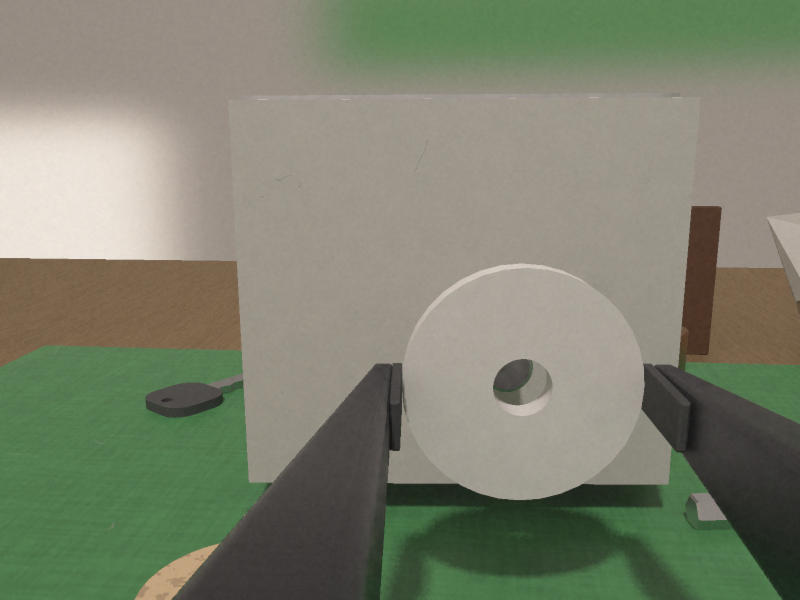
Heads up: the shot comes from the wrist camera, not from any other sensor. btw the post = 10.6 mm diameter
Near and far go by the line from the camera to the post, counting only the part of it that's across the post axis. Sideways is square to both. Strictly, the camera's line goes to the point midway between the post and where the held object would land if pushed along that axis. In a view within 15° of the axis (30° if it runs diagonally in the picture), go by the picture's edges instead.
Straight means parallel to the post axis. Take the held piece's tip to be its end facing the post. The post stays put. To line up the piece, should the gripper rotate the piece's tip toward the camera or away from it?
Rotate the tip 2° toward the camera.
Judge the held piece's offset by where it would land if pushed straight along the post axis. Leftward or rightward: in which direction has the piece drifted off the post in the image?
Rightward
